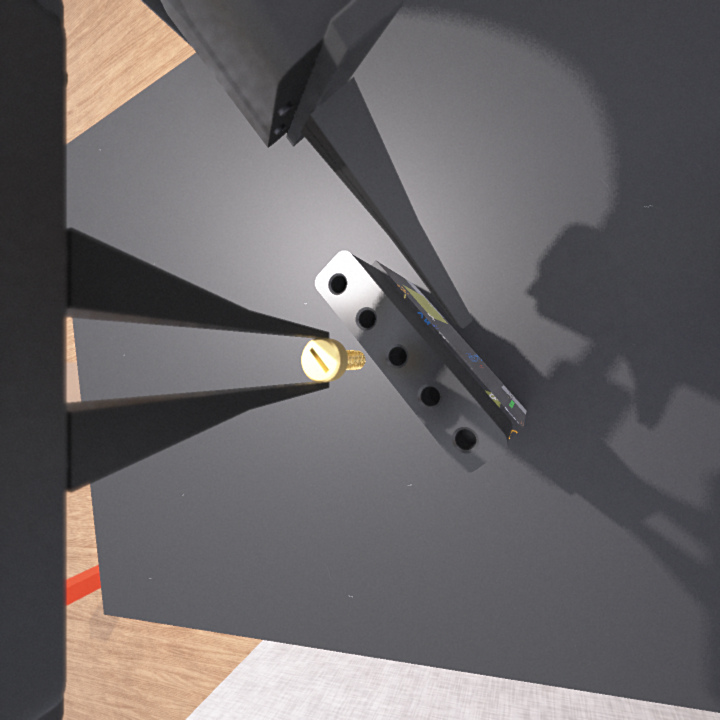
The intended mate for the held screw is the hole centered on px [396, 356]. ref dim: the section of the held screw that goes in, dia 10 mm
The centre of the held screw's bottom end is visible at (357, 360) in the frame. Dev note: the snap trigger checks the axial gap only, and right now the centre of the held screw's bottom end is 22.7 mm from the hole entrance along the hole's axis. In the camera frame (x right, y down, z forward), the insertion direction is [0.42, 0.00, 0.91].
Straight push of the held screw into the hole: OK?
No. Shift the held screw 2.2 mm toward the top of the picture and 13.4 mm toward the viewer. Then slide it straight in.
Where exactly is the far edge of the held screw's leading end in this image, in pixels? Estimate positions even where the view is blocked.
(348, 359)
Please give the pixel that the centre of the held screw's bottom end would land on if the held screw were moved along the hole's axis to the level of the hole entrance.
(374, 360)
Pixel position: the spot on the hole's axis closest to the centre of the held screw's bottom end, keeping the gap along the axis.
(381, 355)
